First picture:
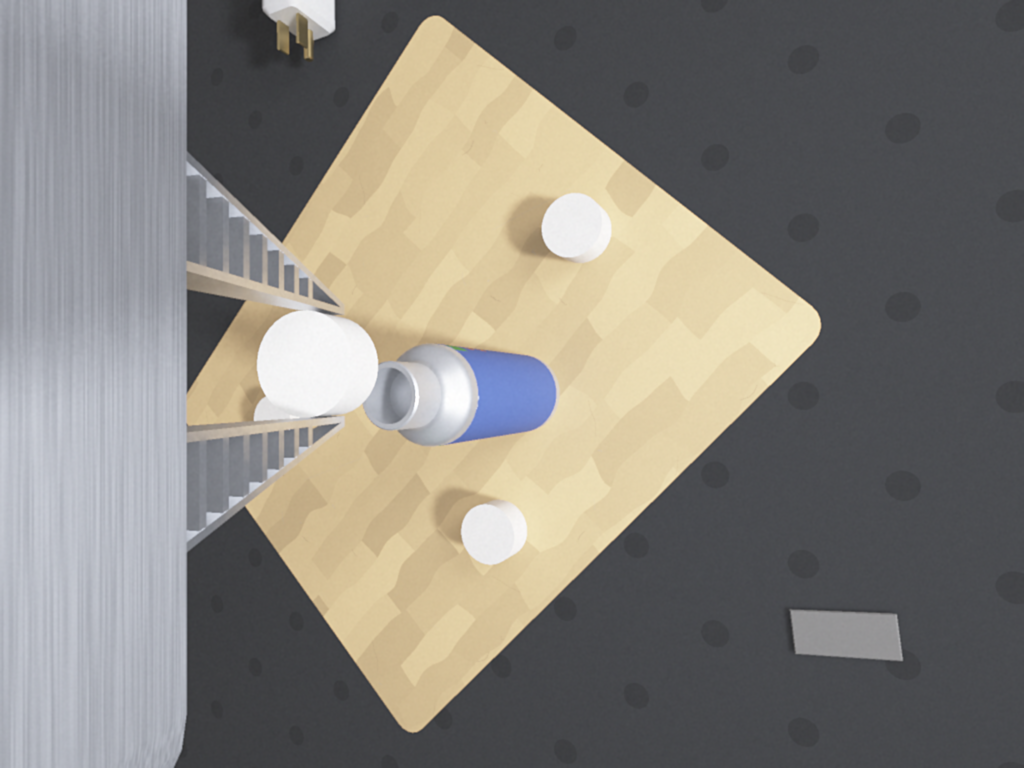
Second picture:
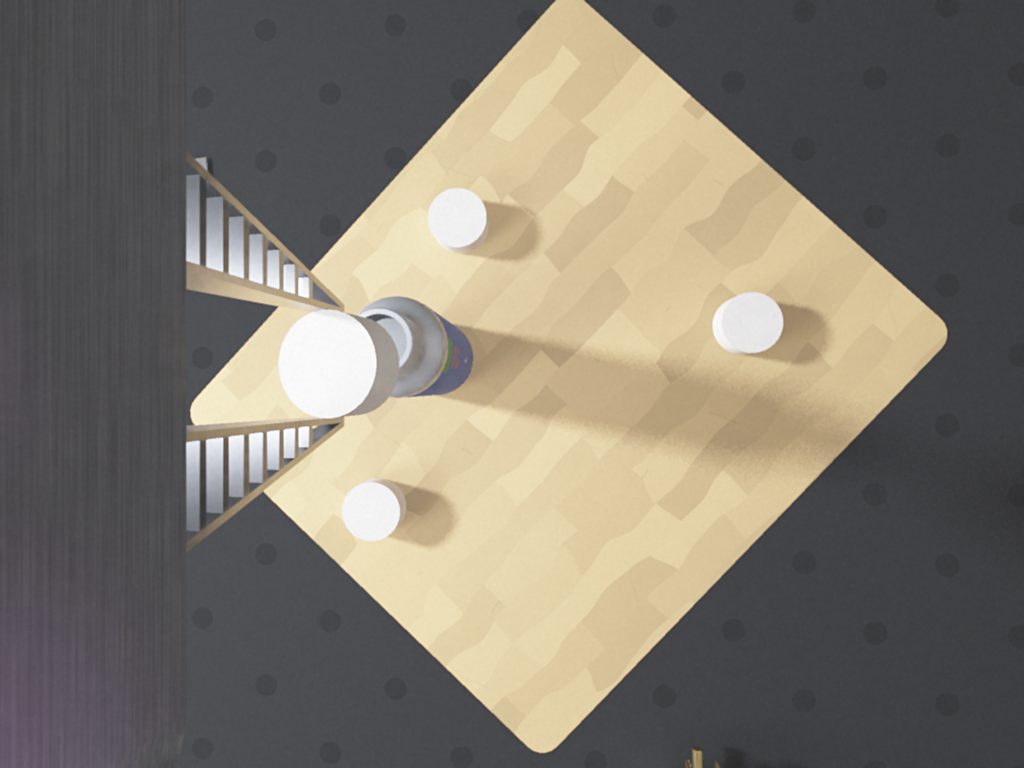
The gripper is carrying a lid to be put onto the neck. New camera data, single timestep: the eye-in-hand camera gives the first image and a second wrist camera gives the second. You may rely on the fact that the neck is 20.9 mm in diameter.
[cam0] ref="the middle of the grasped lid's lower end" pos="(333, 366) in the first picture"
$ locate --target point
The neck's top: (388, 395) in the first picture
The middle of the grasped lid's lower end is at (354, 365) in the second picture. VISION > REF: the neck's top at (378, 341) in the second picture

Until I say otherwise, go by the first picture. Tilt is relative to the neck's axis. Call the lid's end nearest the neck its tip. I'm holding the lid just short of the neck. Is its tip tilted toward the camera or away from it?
Away from the camera.
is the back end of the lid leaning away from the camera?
no
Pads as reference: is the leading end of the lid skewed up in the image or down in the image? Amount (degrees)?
0°
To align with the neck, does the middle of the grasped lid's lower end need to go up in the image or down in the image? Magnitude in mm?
down, 8.1 mm
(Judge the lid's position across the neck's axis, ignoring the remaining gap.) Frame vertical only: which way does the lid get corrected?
Toward the bottom
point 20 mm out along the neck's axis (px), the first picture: (343, 396)
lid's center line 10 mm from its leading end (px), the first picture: (311, 364)
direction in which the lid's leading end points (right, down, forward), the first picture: [0.25, 0.00, 0.97]
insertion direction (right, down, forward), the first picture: [0.43, 0.00, 0.90]
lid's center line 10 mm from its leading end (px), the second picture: (334, 364)
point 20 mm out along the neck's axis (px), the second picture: (358, 336)
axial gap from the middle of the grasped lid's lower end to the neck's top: 24.0 mm
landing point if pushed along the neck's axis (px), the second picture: (378, 368)
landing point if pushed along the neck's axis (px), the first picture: (388, 368)
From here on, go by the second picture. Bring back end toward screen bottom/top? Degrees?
Toward screen top, 2°
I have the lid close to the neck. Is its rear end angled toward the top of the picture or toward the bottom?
Bottom
